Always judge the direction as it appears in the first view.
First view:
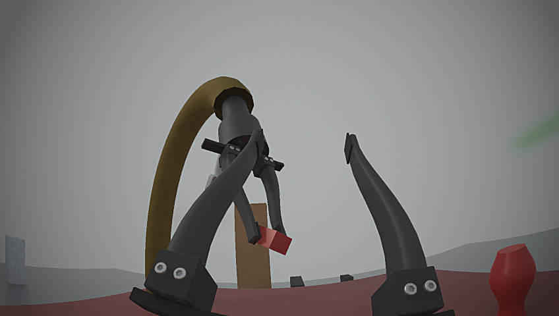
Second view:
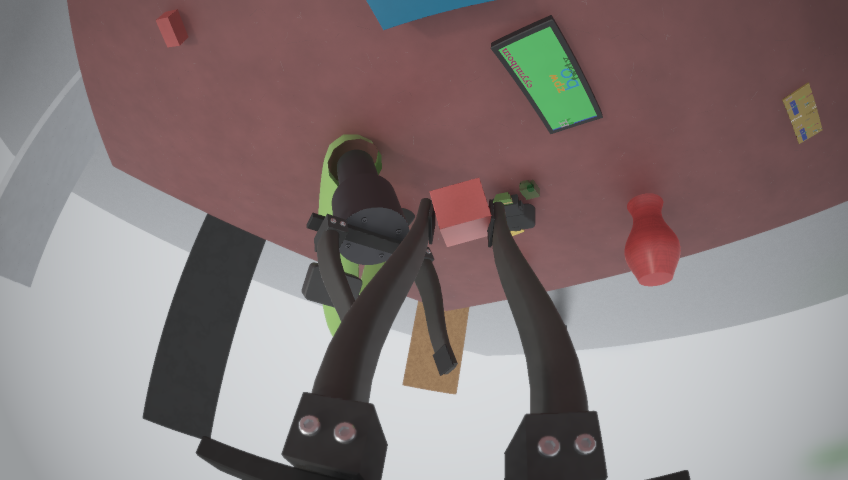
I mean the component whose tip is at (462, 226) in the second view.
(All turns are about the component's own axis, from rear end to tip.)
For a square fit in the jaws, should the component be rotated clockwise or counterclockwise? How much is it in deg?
18.2° counterclockwise
